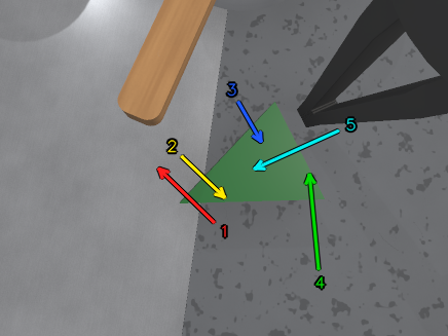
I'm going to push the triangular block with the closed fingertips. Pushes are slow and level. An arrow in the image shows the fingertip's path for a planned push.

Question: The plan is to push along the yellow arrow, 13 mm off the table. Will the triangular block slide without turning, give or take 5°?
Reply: No
